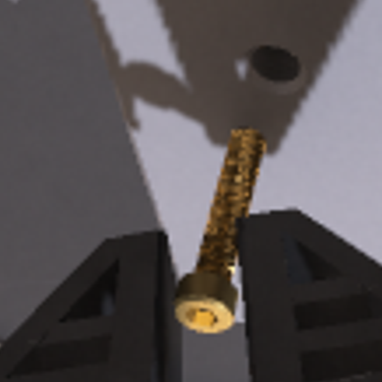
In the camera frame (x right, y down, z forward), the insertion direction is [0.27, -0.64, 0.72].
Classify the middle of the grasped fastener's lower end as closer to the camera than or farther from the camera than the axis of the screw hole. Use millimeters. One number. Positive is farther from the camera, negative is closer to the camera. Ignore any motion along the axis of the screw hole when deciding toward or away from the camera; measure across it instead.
8.5

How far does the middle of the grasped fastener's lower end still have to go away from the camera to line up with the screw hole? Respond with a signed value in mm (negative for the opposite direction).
-8.5

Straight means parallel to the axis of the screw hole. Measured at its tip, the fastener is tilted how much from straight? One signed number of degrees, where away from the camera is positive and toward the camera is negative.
-2°

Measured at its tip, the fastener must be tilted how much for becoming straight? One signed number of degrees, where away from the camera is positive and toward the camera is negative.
+2°

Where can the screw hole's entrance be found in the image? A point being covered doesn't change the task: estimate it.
(273, 70)

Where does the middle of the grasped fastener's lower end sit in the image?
(248, 138)

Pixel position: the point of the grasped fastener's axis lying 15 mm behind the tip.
(207, 294)

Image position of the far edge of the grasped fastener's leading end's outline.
(245, 149)

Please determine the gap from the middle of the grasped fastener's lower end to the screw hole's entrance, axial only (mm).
0.2 mm

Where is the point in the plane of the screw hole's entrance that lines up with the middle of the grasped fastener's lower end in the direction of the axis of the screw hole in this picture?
(249, 136)

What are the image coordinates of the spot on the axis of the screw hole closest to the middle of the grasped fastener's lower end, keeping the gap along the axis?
(272, 72)

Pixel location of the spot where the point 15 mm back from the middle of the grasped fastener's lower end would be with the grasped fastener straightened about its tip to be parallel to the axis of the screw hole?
(200, 286)
